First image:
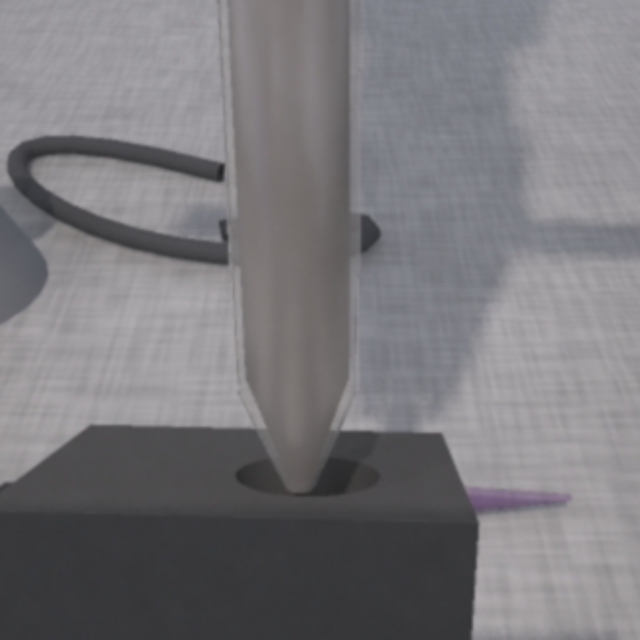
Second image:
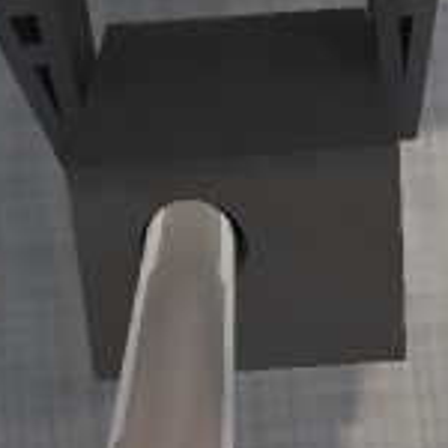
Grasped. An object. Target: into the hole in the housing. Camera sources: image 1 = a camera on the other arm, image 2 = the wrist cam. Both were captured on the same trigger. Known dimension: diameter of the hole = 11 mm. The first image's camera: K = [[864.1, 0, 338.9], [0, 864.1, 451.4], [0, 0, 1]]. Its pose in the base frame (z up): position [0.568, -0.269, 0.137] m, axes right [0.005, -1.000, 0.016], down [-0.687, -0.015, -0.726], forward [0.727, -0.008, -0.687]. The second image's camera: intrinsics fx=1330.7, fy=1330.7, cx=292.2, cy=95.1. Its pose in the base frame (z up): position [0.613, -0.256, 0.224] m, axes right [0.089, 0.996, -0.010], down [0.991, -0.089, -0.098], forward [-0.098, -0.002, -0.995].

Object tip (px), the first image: [300, 486]
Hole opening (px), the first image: [308, 474]
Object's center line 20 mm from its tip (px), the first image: [293, 194]
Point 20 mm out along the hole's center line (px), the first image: [311, 199]
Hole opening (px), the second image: [192, 249]
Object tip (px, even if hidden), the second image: [192, 214]
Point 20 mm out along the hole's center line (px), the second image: [183, 364]
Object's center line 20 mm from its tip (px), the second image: [185, 295]
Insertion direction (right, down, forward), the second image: [-0.03, -0.39, 0.92]
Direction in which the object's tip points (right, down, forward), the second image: [-0.04, -0.25, 0.97]
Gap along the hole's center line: 0 mm
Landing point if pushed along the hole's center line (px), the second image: [192, 213]
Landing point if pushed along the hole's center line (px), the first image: [300, 490]
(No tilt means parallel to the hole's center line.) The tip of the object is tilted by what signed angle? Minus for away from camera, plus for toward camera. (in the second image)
-8°
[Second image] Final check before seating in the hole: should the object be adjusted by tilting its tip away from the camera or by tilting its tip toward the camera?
It should be adjusted by tilting its tip 8° toward the camera.
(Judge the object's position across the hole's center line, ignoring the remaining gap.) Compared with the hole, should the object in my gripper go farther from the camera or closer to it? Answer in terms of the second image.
It should go farther from the camera.
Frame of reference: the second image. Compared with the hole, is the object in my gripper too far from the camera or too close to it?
It's too close to the camera.
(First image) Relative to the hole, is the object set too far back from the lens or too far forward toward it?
Too far forward toward the lens, 4 mm.
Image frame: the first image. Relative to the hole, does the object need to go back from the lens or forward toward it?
Back from the lens, 4 mm.
